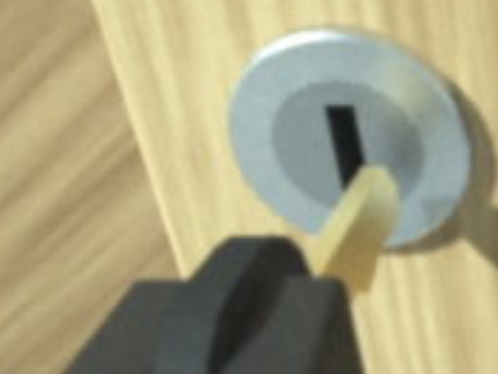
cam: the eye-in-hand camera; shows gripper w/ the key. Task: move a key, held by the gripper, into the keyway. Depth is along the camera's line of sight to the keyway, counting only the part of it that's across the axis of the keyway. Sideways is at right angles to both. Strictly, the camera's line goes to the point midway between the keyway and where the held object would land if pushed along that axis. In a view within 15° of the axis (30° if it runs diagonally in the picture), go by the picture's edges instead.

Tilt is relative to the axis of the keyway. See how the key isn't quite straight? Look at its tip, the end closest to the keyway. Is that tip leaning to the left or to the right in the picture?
Right
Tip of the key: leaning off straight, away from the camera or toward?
Away
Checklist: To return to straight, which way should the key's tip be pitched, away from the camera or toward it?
The tip should be pitched 7° toward the camera.
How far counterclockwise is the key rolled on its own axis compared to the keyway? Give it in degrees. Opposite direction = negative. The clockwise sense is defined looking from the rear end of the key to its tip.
0
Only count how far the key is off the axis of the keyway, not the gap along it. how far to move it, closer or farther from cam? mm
closer, 1 mm
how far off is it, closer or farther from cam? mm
farther, 1 mm
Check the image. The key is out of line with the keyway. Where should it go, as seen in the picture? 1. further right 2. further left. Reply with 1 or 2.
2
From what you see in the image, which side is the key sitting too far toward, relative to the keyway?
The right
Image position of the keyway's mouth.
[348, 149]
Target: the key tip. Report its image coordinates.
[386, 198]
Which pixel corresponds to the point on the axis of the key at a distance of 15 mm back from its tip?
[348, 266]
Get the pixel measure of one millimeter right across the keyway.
10.8
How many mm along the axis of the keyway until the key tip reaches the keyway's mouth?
3 mm
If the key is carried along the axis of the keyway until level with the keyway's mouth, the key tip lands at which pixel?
[393, 180]
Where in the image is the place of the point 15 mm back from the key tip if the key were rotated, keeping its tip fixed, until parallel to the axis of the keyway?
[351, 287]
